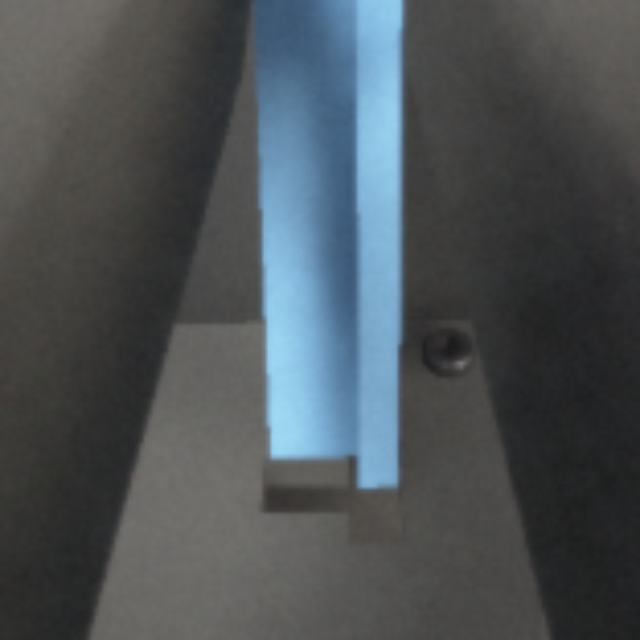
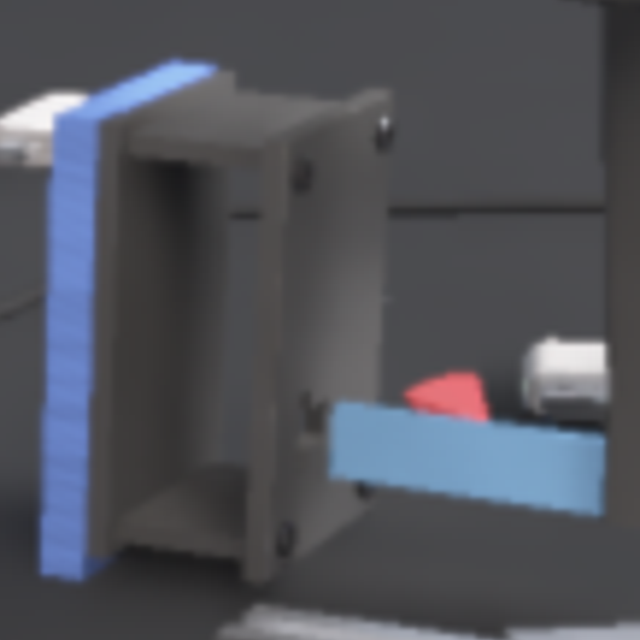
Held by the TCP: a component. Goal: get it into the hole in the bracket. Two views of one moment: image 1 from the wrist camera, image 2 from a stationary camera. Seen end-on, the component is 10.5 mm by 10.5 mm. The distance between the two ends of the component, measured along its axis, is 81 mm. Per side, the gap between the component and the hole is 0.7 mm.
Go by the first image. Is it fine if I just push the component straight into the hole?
Yes. It's lined up and straight, so push it straight in.
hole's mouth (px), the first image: (332, 483)
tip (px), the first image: (333, 438)
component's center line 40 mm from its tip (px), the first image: (327, 27)
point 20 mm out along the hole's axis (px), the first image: (328, 297)
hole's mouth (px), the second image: (312, 426)
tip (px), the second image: (342, 432)
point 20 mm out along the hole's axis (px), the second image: (440, 444)
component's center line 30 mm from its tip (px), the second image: (537, 460)
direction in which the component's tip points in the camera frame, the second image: [-0.91, -0.17, 0.37]
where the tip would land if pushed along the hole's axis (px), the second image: (311, 428)
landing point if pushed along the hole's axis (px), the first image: (334, 481)
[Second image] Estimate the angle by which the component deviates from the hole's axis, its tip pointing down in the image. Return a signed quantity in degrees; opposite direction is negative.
0
